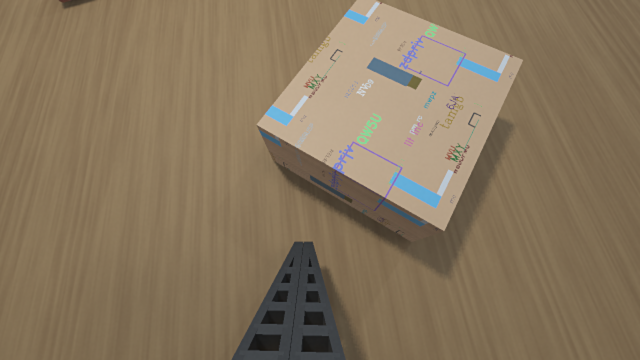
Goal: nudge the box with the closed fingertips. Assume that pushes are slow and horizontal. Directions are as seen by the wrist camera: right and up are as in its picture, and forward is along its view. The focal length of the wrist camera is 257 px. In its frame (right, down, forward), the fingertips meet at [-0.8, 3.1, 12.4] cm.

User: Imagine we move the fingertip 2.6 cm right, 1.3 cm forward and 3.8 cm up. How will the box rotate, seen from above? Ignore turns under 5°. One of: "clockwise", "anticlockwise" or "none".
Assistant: none

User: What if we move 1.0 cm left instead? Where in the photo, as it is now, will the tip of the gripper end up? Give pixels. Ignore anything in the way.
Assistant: [283, 245]

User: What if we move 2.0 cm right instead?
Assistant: [346, 245]

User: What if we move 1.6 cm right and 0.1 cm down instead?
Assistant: [336, 247]
